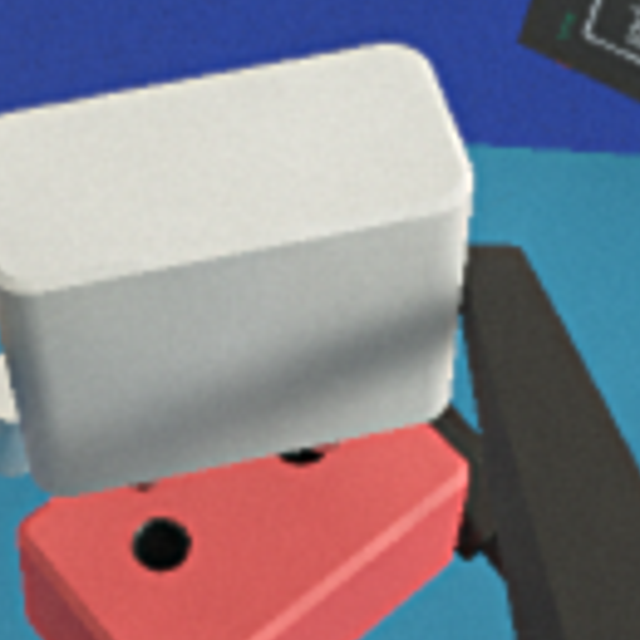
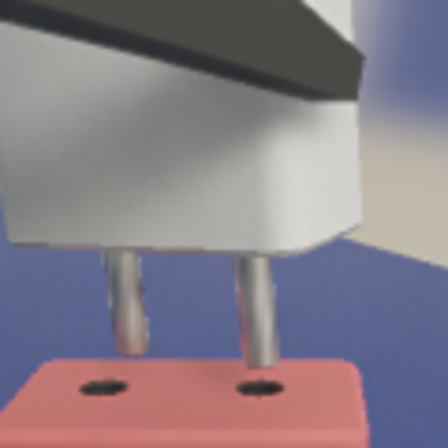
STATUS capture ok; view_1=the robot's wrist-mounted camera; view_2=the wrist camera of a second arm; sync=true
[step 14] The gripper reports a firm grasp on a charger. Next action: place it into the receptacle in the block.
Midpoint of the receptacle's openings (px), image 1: (232, 491)
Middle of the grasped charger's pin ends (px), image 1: (233, 455)
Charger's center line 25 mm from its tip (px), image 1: (226, 322)
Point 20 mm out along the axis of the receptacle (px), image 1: (236, 381)
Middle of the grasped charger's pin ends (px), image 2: (195, 358)
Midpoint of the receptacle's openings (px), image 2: (181, 387)
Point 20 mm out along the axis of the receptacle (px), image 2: (175, 224)
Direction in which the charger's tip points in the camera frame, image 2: [0.07, 0.96, 0.28]
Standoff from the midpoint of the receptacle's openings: 3.2 mm
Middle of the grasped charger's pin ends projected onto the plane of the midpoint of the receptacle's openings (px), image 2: (195, 383)
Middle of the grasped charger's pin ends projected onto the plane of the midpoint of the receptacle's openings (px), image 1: (233, 472)

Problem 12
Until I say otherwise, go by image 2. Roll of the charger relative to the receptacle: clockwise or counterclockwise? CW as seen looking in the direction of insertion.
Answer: Clockwise

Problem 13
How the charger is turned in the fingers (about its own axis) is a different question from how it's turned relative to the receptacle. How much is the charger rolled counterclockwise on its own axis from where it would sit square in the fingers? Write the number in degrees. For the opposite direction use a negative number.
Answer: 11.8

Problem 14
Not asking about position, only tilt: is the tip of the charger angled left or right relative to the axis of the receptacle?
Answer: Right

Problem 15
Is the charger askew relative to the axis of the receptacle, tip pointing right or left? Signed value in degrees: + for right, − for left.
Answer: 4.1

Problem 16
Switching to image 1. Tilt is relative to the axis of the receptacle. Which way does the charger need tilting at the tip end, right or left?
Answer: Left

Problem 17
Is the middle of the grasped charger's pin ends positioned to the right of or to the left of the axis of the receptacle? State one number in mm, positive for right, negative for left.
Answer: 0.0
